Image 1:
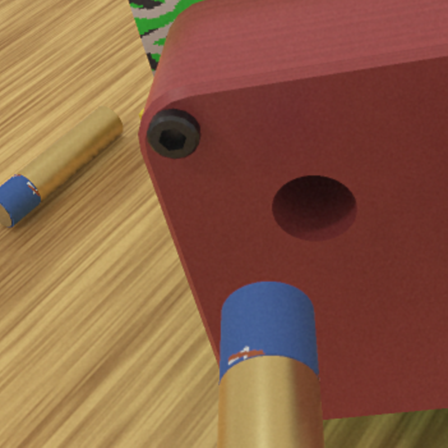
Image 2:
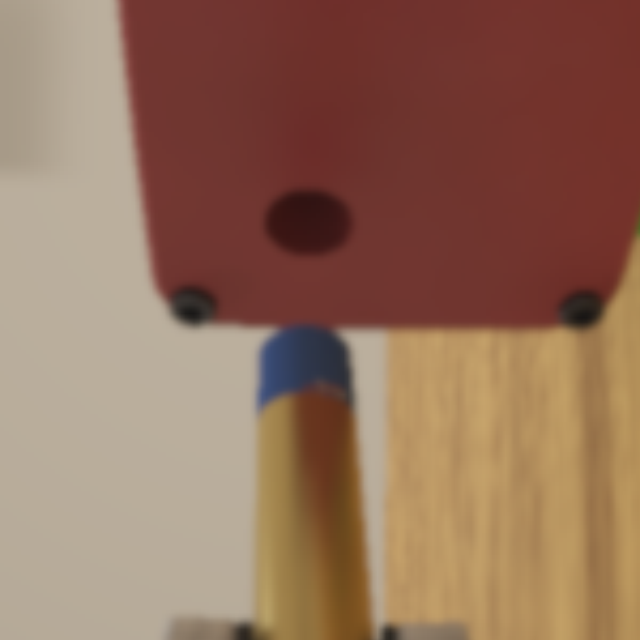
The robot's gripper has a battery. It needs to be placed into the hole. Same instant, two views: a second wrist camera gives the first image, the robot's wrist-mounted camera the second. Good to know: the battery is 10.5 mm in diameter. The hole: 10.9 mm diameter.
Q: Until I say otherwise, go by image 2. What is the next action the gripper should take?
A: Tilt the battery's back end 3° left and 4° farther from the camera, pivoting on its leading end. Shift the battery 5.1 mm closer to the camera. Then push it straight in.

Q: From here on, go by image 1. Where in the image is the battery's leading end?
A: (267, 311)

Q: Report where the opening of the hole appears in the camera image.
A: (314, 209)

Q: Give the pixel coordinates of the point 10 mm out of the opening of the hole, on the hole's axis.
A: (313, 264)

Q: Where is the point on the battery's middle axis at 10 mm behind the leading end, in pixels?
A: (269, 386)

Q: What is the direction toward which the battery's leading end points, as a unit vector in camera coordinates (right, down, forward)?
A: [-0.02, -0.55, 0.84]

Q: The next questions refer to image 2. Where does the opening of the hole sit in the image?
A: (308, 224)

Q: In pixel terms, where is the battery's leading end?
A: (304, 355)

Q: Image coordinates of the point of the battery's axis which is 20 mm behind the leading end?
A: (309, 499)

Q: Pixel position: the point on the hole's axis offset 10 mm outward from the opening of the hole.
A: (306, 282)

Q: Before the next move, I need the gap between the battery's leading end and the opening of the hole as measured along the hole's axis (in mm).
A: 16.6

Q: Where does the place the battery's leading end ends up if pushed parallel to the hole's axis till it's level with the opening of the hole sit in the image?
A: (308, 255)

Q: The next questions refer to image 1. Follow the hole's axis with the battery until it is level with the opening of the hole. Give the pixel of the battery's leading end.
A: (275, 214)

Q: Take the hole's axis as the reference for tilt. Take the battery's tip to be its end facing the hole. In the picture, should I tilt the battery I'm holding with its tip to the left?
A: No
